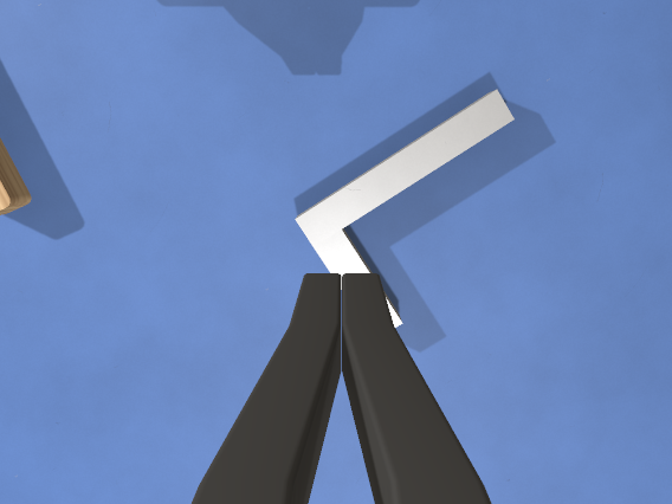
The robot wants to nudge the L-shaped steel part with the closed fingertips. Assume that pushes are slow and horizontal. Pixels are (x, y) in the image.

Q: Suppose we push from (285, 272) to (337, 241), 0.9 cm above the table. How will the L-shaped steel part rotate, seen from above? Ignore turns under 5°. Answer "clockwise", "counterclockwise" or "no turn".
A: no turn
